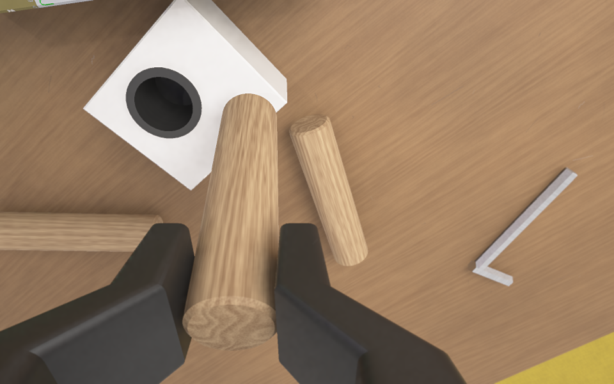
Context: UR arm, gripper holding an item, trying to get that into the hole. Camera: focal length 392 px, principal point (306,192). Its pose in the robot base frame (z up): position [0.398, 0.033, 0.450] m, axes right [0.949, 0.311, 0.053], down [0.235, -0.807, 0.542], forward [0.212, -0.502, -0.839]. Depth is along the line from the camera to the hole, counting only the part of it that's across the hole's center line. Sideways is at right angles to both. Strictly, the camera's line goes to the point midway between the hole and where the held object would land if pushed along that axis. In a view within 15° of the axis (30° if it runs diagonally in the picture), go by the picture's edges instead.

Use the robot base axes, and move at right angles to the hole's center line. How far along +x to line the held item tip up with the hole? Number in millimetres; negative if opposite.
-30
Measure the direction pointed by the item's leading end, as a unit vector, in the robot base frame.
[-0.06, 0.13, -0.99]
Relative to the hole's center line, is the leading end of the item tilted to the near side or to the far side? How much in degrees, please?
Near side, 6.5 deg
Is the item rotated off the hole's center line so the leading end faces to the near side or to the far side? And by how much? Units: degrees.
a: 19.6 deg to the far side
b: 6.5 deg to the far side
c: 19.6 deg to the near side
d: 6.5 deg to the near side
d
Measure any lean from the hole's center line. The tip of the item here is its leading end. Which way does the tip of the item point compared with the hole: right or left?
Left
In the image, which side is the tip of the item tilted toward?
Left
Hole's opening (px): (163,105)
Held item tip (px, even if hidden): (249,116)
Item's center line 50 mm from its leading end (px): (241,220)
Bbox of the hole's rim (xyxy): [134, 77, 192, 131]
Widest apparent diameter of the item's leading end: 48 px
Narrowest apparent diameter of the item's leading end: 42 px
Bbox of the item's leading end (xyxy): [225, 95, 273, 136]
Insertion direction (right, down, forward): [-0.05, -0.54, 0.84]
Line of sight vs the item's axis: 30.1 deg
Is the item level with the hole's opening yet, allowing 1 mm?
No
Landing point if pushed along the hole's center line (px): (251,107)
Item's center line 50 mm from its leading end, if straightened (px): (235,198)
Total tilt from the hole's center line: 8.0 deg
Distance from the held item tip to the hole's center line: 31 mm
